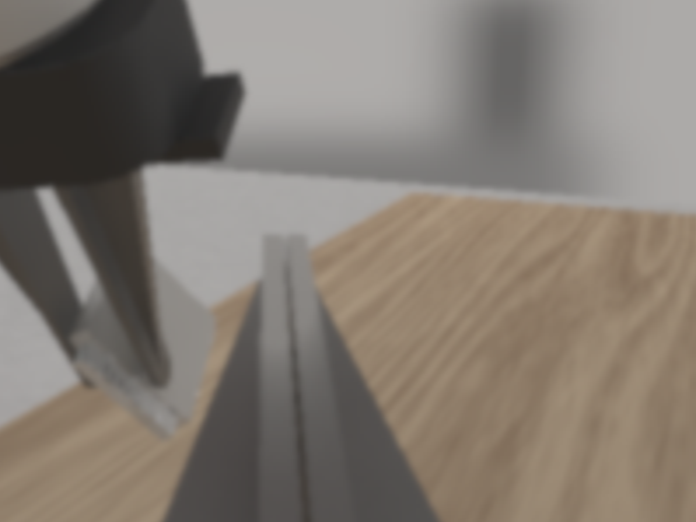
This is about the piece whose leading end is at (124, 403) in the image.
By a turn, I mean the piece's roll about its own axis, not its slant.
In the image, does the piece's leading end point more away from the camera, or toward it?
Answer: Toward
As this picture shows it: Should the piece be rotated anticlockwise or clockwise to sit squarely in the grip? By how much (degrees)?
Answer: 26° clockwise
